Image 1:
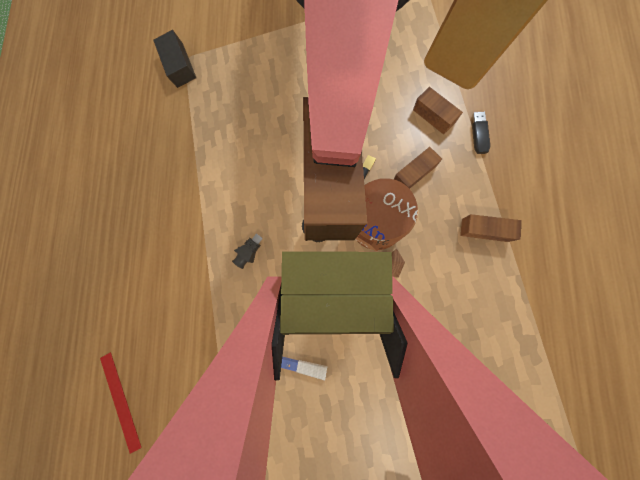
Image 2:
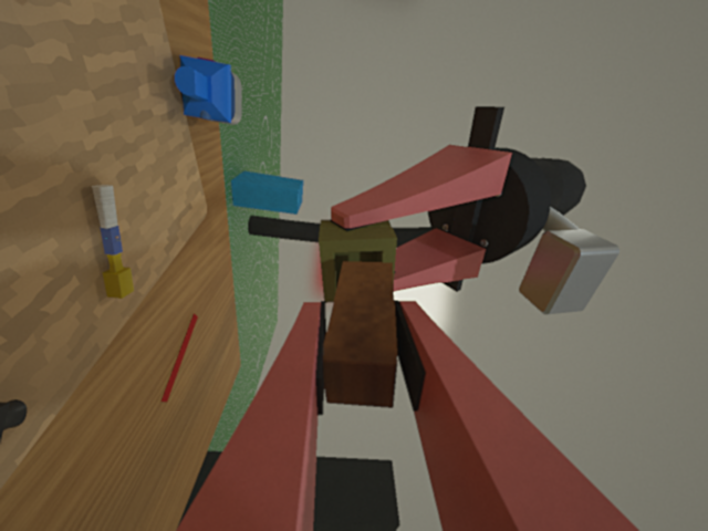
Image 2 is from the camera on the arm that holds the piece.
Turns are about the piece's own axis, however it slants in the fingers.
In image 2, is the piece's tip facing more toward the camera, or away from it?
Away
